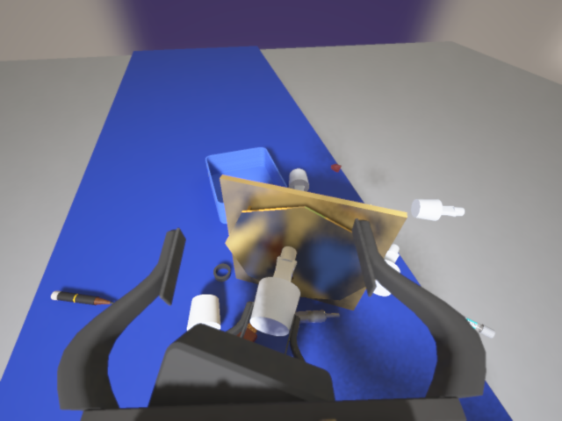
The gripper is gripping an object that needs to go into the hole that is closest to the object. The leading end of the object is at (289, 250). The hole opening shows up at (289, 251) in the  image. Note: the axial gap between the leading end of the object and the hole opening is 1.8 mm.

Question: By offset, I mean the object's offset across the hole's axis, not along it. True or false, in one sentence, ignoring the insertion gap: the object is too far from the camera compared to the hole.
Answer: False, it is not too far from the camera.
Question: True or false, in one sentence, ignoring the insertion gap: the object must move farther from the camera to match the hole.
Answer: True, it must move farther from the camera.
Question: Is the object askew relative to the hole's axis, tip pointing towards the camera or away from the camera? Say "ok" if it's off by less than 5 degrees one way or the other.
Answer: ok
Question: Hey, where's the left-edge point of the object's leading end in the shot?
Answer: (283, 248)
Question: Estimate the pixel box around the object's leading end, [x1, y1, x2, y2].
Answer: [282, 246, 296, 255]
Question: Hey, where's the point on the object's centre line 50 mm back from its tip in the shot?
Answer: (278, 291)
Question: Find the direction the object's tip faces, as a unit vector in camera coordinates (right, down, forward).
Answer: [0.25, -0.67, 0.70]
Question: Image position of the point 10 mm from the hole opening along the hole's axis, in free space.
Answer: (287, 258)
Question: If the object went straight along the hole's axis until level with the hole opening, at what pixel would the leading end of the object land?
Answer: (289, 249)
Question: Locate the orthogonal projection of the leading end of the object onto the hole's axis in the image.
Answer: (289, 252)
